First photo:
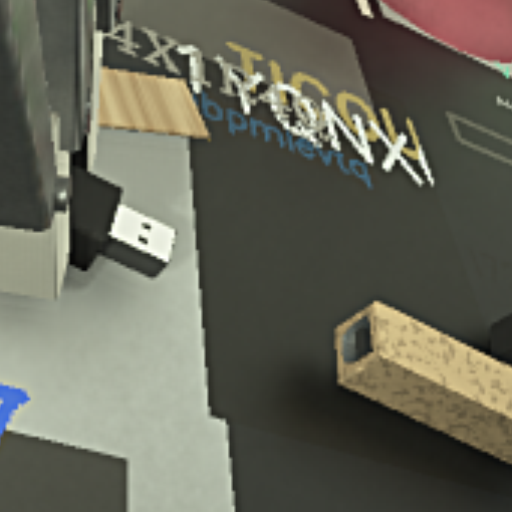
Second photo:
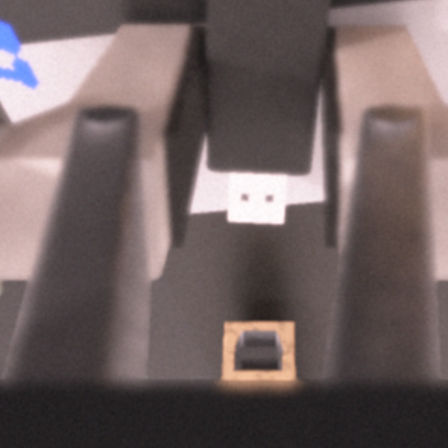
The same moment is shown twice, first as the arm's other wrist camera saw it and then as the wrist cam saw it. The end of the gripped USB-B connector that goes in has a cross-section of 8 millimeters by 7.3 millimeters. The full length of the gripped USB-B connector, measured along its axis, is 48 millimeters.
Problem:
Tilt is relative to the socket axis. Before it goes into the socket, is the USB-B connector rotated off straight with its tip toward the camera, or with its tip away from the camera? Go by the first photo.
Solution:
It's rotated with its tip toward the camera.

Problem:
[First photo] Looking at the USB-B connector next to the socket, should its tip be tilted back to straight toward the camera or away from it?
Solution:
Its tip should be tilted back away from the camera.

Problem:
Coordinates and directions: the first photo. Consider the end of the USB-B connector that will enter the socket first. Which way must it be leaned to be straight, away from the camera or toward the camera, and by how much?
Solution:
Away from the camera, 6°

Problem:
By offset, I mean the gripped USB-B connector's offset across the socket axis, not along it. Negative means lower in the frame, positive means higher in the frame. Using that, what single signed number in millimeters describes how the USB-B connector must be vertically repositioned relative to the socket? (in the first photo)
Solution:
+1.4 mm

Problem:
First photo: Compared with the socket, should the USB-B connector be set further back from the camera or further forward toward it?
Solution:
Further forward

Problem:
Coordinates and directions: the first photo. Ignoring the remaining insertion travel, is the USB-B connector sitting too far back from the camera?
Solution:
Yes.

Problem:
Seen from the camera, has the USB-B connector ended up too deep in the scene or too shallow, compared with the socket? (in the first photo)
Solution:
Too deep
